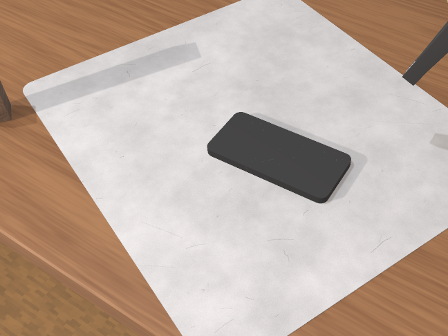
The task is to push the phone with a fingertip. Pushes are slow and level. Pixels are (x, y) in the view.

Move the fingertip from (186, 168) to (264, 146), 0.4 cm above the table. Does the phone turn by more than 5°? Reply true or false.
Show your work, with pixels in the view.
In the view, it goes mostly right.
The center of mass is at (278, 154).
The push's line passes above the center of mass.
Pushing right, above the center of mass, turns it clockwise.
Answer: true
